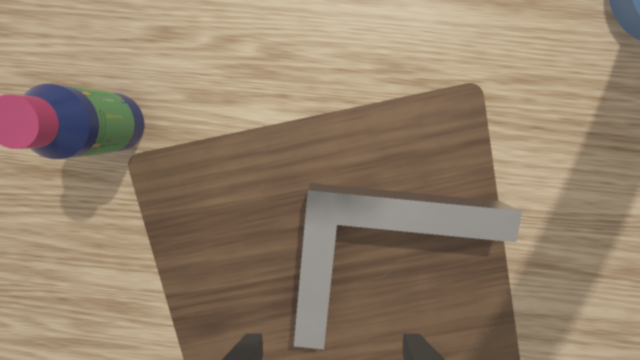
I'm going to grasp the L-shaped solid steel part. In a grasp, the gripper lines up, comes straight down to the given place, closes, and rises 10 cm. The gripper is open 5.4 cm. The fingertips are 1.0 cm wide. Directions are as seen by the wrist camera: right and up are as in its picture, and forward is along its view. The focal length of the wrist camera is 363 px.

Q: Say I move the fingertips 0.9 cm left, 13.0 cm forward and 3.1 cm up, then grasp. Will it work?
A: No
